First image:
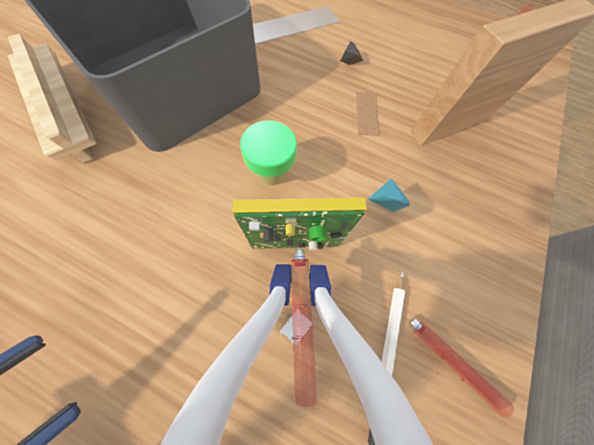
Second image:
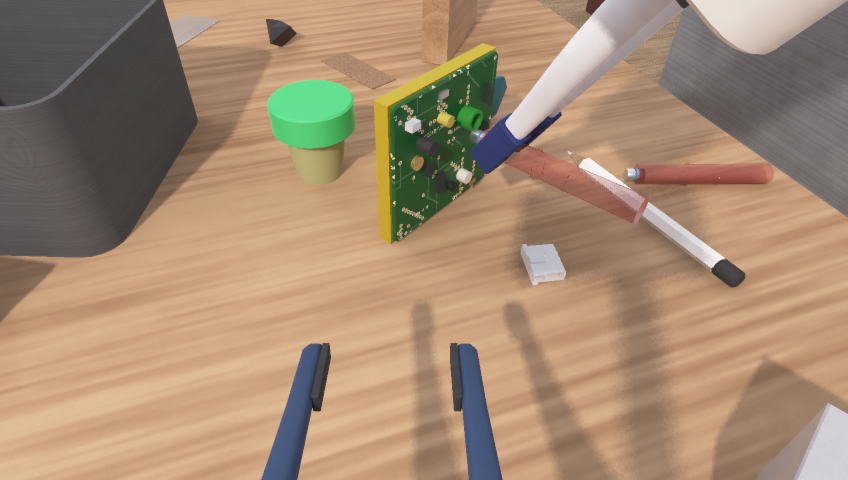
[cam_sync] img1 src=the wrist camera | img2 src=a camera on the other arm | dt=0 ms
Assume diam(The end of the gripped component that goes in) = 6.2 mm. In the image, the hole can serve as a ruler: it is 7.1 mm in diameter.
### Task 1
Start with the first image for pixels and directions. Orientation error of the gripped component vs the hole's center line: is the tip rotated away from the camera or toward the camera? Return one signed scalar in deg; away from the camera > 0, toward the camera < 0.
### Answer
0.0
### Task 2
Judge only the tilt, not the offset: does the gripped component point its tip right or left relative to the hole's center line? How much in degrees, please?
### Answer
0.0°
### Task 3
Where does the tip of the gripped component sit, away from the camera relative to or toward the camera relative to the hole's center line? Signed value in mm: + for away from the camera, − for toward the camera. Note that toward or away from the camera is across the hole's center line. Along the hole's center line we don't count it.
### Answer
-2.4
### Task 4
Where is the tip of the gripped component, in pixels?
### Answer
(299, 250)
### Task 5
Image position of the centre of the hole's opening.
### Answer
(317, 239)
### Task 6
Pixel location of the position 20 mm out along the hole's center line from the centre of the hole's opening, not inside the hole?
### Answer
(320, 272)
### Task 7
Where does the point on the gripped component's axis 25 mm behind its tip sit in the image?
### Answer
(301, 295)
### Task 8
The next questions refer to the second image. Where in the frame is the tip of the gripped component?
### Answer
(473, 135)
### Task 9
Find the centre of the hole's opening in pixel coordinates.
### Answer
(476, 121)
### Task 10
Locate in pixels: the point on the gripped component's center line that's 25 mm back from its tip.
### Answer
(524, 157)
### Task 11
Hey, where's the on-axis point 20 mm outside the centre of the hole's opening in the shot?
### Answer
(514, 137)
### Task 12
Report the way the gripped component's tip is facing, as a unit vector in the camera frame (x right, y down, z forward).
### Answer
[-0.76, -0.45, 0.47]
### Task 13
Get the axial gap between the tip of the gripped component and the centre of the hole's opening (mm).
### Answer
6.9 mm
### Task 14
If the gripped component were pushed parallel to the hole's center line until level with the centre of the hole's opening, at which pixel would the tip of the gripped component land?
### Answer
(460, 129)
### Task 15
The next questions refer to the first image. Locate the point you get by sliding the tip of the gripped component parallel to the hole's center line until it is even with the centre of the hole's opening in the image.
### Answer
(298, 239)
